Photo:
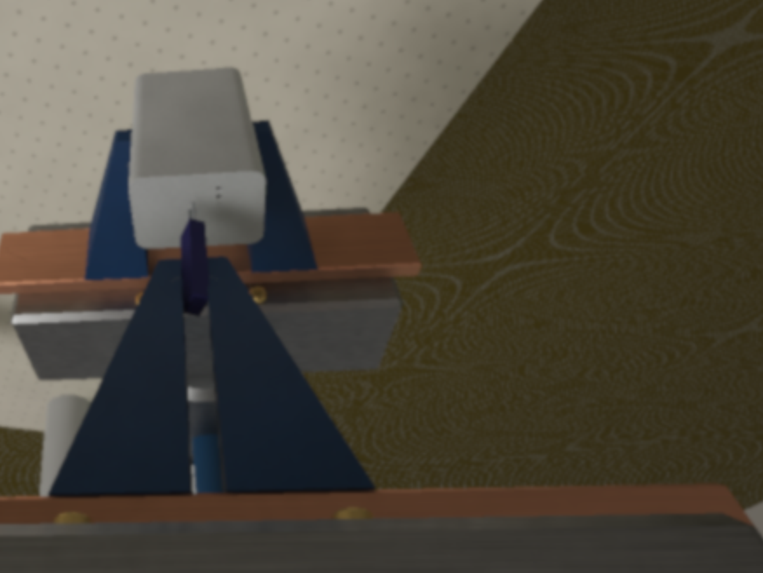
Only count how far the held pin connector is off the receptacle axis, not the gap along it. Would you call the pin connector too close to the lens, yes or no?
No

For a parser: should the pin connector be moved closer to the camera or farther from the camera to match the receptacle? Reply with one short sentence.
It should be moved closer to the camera.

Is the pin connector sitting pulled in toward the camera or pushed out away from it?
Pushed out away from the camera, 3.4 mm.

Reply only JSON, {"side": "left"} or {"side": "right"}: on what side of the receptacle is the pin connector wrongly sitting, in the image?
{"side": "left"}

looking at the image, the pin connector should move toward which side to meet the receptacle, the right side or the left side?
the right side

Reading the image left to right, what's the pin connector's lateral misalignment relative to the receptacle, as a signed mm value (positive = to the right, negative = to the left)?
-6.6 mm
